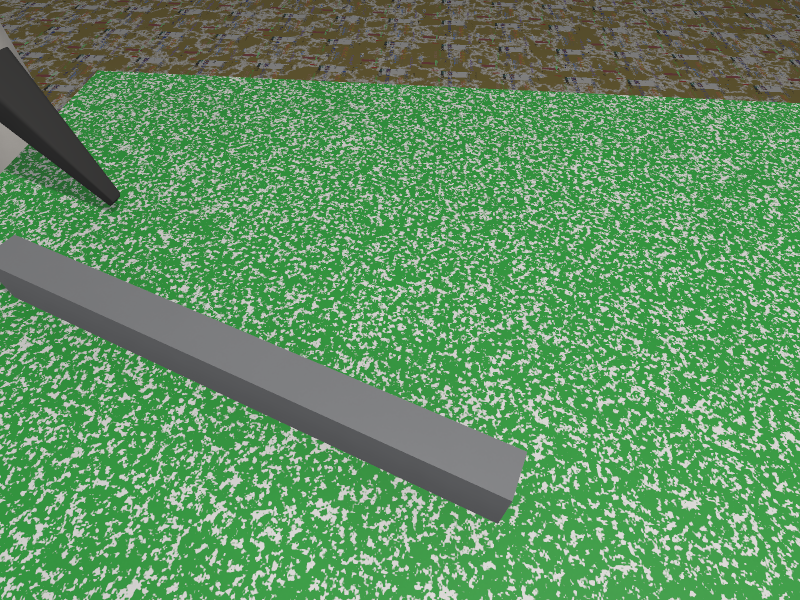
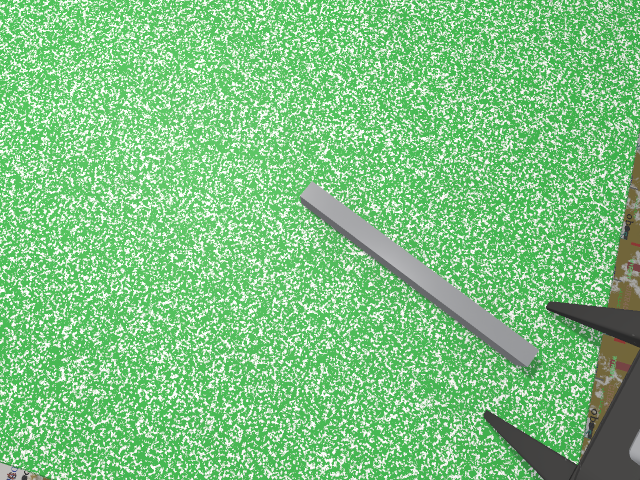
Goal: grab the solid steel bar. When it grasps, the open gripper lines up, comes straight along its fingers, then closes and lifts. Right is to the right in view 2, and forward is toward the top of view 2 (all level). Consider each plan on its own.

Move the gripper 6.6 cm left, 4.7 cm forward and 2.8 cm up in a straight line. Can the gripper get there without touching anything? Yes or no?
Yes

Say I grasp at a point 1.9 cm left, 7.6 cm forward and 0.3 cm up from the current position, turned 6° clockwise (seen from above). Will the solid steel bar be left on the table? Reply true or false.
true

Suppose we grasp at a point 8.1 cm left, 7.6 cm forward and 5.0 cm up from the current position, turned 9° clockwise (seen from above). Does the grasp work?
No

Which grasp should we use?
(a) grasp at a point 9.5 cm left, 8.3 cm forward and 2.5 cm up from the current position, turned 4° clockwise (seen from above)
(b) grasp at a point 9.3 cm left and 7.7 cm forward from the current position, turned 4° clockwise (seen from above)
(b)

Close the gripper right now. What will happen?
It swings in the fingers, since they grip too far from its center of mass.
